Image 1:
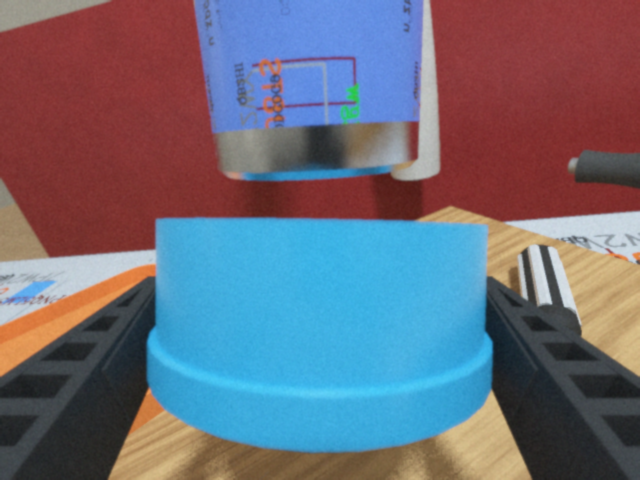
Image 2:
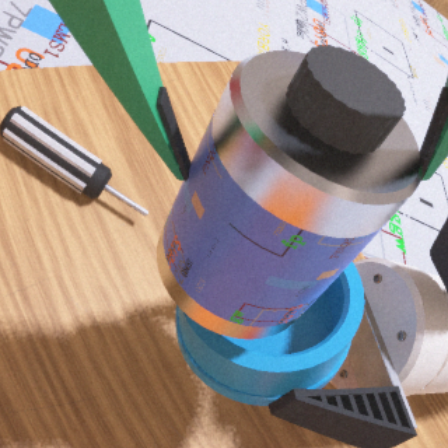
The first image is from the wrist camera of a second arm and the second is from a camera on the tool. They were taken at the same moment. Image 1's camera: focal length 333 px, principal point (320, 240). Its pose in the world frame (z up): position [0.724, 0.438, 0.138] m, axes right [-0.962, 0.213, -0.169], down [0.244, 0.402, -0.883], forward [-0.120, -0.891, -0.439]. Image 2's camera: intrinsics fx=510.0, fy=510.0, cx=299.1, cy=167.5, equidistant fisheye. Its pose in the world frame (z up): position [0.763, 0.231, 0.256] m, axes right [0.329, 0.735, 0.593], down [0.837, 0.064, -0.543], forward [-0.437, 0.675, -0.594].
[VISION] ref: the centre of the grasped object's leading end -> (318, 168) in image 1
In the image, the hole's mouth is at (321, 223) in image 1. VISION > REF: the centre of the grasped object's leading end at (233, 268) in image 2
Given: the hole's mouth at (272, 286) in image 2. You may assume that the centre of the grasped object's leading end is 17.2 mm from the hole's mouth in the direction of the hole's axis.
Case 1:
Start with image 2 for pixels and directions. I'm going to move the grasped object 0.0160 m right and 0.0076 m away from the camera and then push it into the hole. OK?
Not yet. Swing the grasped object's tail end 16° left, pivoting on its leading end. Then make that move, and push it straight in.
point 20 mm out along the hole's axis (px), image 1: (323, 144)
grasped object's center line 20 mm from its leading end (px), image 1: (314, 97)
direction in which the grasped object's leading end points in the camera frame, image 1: [0.05, 0.95, 0.29]
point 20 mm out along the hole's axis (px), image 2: (280, 256)
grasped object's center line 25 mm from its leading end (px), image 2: (259, 228)
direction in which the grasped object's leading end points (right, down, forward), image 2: [-0.44, 0.66, 0.61]
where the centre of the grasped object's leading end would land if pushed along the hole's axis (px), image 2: (230, 293)
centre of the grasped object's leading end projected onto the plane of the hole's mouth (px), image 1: (317, 224)
